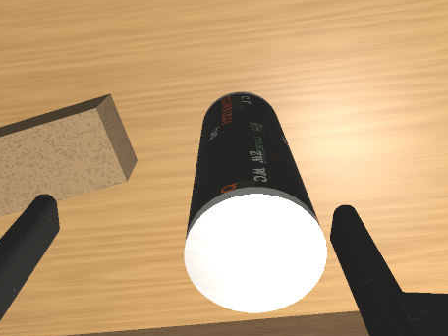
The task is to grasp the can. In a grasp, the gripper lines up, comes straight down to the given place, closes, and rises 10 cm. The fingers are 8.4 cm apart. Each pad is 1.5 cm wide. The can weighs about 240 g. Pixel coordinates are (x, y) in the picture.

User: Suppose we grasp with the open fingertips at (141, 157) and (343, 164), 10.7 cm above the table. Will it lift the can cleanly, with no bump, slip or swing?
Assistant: No.
